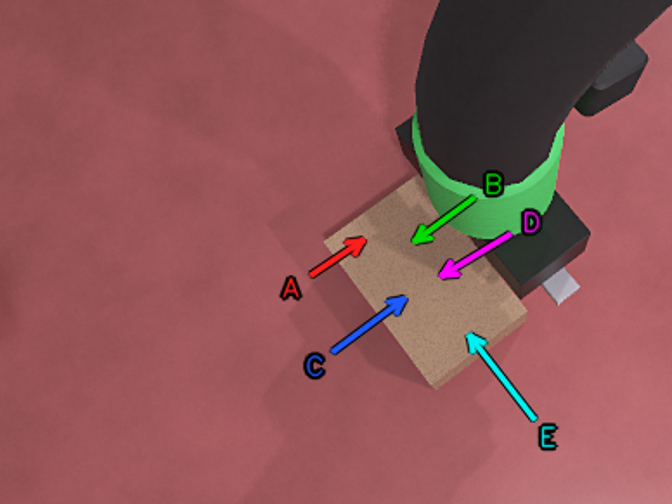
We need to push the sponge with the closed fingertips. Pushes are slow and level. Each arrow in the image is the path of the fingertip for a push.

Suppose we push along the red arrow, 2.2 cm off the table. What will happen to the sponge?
It slides, and turns clockwise by about 20° (seen from above).

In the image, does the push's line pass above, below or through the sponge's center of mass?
Above it

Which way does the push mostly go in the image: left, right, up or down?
right

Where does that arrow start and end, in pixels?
From [311, 274] to [362, 240]
